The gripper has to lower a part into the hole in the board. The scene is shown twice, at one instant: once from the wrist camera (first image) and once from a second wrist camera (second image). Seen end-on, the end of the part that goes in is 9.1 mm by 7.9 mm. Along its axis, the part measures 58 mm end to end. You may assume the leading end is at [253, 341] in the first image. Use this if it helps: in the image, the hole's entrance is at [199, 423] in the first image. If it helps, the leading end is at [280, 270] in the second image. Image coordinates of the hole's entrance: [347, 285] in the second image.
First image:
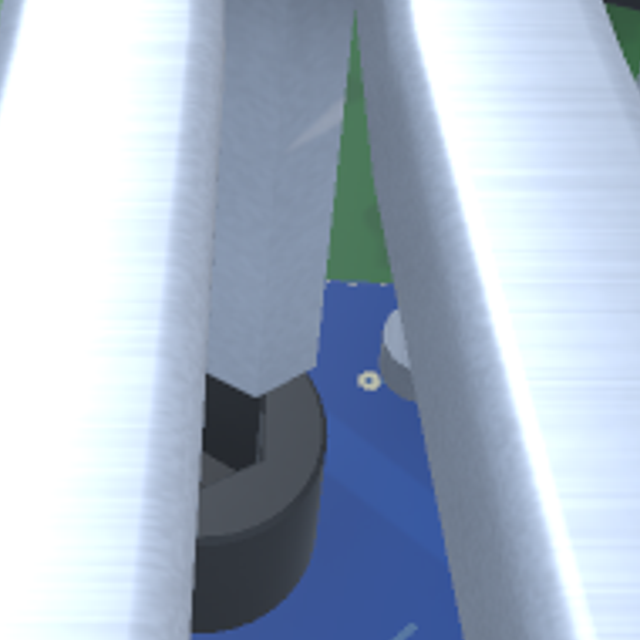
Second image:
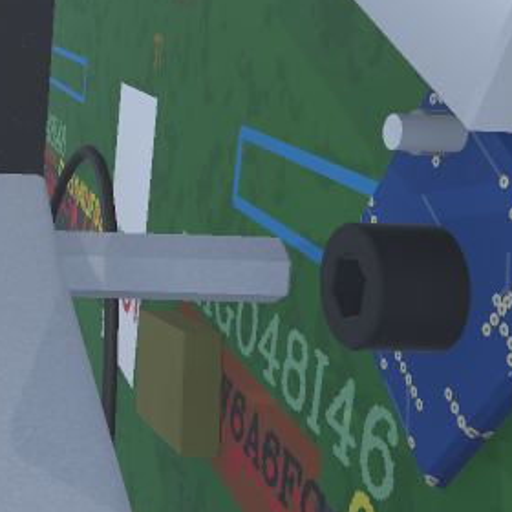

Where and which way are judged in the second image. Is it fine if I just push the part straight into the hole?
No. Turn the part 4° clockwise, as seen from its tail end. Shift the part 2 mm toward the bottom of the picture and 3 mm to the far side. Then push it straight in.

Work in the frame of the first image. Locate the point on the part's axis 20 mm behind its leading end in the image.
[268, 144]

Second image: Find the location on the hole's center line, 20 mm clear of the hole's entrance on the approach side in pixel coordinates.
[203, 281]

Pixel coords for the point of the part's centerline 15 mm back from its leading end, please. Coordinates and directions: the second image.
[169, 267]

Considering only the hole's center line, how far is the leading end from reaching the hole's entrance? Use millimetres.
10 mm

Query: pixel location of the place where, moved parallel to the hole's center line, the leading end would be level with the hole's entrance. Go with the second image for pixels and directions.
[356, 272]

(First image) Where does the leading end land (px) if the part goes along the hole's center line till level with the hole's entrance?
[246, 431]
